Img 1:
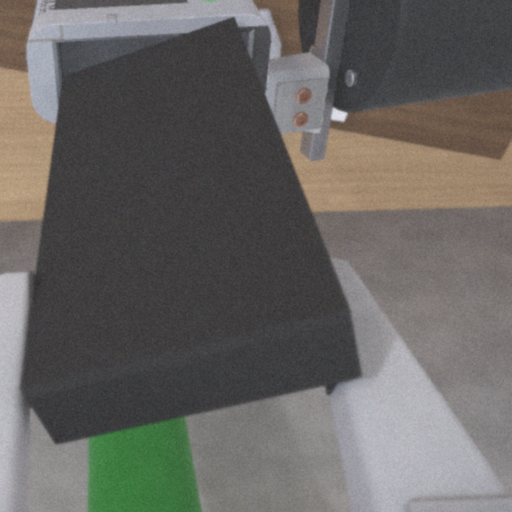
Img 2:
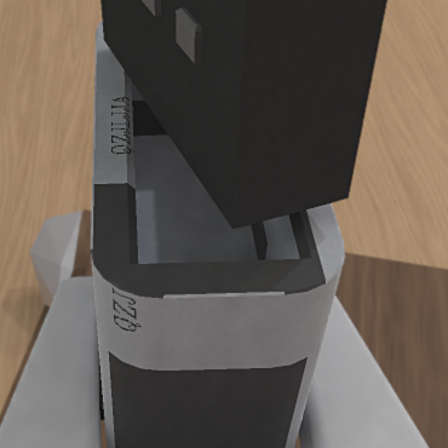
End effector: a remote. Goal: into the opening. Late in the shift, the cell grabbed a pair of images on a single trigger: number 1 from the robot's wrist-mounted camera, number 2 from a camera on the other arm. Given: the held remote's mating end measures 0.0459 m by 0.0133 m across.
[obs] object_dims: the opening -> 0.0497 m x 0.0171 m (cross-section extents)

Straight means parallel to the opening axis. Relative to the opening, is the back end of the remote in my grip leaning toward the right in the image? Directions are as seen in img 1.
No

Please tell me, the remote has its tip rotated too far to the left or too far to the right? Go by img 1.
Too far to the right.

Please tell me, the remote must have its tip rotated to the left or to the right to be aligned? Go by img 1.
To the left.

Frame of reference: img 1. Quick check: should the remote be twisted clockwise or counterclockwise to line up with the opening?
clockwise

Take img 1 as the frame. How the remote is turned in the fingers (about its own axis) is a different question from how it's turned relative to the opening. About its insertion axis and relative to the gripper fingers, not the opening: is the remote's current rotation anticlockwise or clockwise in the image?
anticlockwise

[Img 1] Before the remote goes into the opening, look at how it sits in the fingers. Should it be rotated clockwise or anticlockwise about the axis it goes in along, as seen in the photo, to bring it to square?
It should be rotated clockwise.

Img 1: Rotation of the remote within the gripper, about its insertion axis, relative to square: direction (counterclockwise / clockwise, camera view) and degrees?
counterclockwise, 17°

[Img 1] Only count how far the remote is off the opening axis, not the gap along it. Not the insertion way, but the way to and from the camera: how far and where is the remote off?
0.8 mm too close to the camera

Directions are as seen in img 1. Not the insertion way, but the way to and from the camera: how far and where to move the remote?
0.8 mm farther from the camera

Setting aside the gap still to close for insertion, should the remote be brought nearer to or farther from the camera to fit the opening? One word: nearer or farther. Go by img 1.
farther

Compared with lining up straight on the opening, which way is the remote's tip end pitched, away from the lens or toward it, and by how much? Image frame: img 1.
Toward the lens, 2°

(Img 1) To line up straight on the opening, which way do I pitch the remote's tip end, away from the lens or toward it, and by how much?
Away from the lens, 2°

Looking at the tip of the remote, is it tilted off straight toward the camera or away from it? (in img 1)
Toward
